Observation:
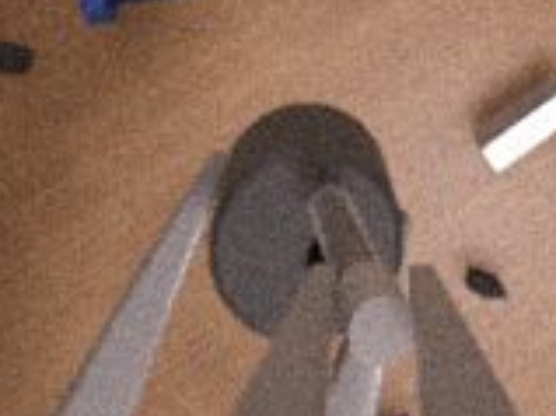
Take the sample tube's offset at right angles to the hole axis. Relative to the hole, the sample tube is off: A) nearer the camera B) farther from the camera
A

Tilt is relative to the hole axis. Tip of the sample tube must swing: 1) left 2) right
2

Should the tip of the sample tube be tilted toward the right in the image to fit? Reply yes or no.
yes
